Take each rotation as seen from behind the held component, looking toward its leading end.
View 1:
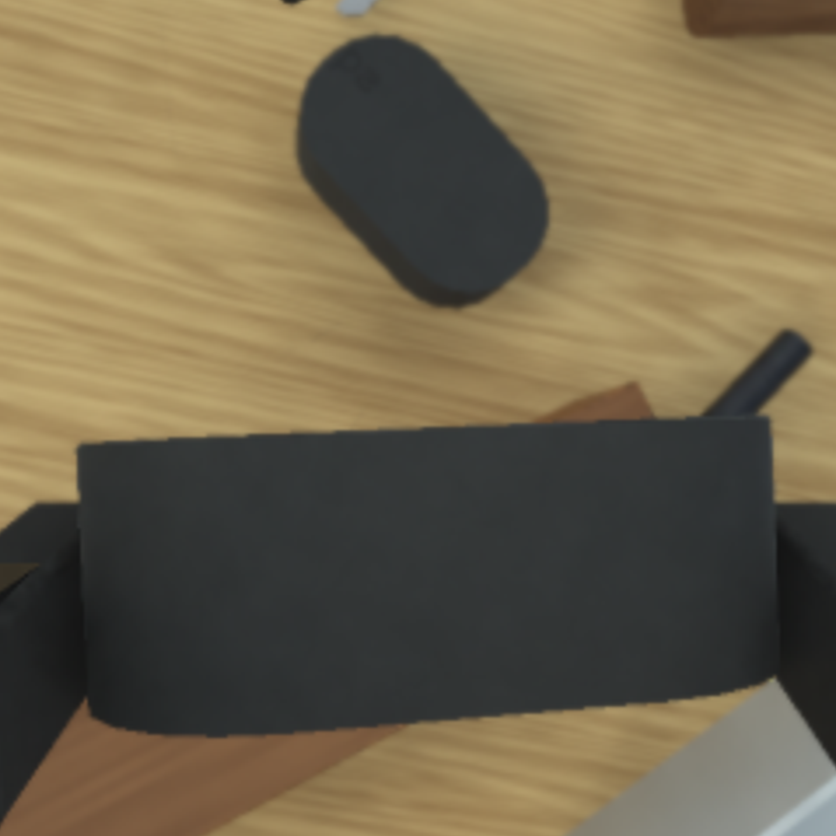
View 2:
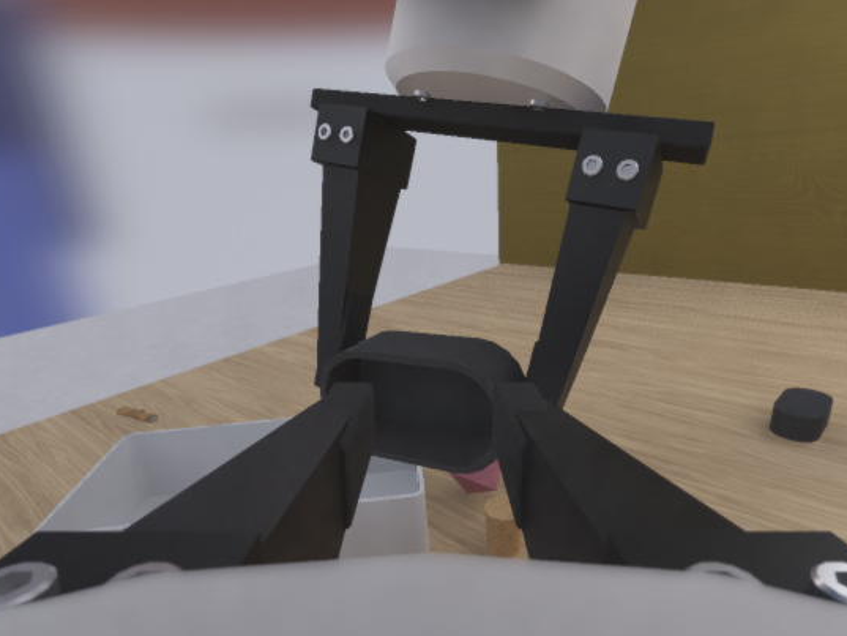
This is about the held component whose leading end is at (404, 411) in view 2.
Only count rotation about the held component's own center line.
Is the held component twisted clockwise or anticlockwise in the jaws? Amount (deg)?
clockwise, 10°
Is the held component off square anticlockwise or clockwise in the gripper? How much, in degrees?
clockwise, 10°
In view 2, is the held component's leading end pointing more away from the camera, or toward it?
toward
